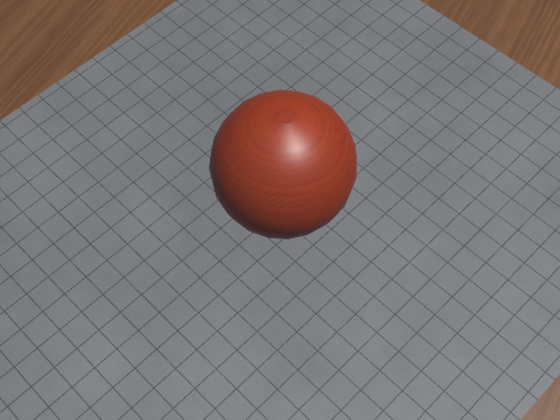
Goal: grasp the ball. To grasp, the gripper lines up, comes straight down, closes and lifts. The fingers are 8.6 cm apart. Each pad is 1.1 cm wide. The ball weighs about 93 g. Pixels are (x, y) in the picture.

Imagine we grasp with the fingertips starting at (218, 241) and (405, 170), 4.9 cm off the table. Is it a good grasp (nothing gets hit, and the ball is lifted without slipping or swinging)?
No
